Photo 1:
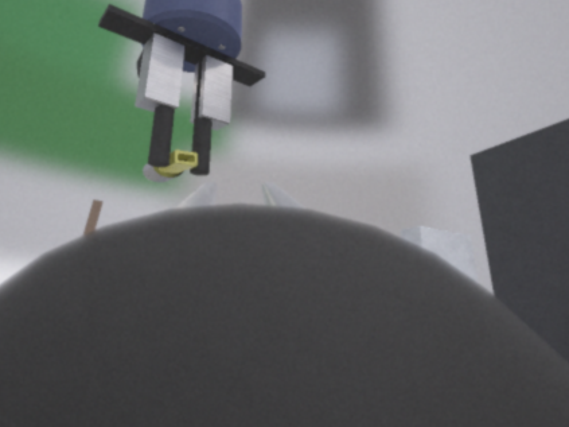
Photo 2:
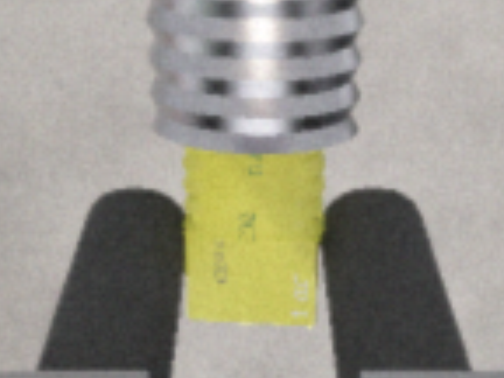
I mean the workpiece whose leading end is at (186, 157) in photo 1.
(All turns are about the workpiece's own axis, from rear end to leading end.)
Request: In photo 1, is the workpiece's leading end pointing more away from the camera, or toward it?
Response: Toward

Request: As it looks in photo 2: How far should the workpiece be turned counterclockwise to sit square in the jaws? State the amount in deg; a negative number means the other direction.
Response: +5
